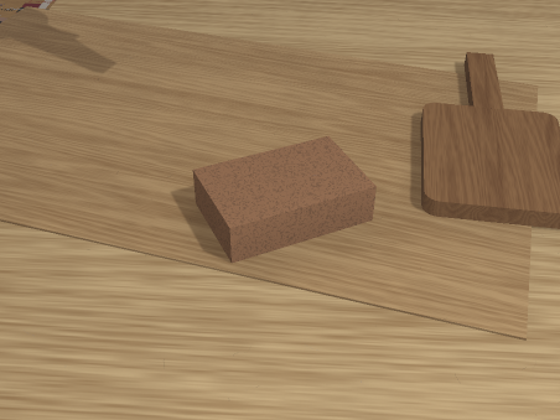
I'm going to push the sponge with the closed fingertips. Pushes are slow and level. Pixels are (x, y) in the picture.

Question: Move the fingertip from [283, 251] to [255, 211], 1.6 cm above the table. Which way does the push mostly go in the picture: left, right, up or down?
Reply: up

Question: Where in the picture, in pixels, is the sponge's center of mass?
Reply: [283, 195]

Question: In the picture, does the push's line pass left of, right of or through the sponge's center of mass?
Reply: Left of it

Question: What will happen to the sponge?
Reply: It slides, and turns clockwise by about 25° (seen from above).
